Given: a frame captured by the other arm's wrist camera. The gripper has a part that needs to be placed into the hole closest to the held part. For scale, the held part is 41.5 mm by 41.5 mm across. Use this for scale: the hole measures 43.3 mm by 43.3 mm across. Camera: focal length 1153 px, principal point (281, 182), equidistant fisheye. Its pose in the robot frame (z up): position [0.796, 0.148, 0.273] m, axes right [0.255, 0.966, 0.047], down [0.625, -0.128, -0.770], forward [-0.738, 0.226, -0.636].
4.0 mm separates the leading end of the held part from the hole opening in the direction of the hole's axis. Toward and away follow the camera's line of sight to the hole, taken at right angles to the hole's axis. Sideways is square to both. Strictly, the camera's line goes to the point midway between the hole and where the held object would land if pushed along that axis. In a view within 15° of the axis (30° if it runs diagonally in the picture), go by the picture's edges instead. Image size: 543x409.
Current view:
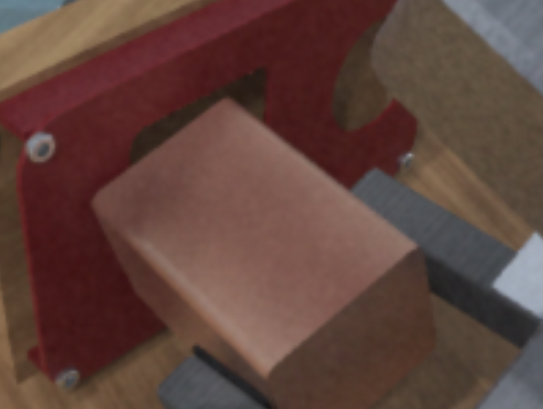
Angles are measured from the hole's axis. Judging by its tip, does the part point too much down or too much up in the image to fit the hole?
up

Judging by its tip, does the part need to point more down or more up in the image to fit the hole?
down

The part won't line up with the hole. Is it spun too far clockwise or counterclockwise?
It's spun 17.7° too far counterclockwise.

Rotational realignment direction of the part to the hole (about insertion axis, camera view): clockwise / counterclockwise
clockwise

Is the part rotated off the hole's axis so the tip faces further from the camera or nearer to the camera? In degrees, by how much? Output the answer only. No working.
further, 3.6 deg

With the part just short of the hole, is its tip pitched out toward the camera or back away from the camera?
Back away from the camera

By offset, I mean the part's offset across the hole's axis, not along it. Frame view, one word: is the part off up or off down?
down

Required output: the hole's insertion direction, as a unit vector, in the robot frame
[-0.86, -0.50, 0.00]

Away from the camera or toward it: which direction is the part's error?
Toward the camera.

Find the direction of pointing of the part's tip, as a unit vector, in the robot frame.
[-0.91, -0.41, 0.00]
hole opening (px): (203, 171)
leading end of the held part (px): (184, 201)
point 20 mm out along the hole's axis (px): (261, 211)
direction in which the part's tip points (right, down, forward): [-0.63, -0.52, 0.58]
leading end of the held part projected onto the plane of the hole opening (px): (173, 193)
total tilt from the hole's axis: 5.9 deg
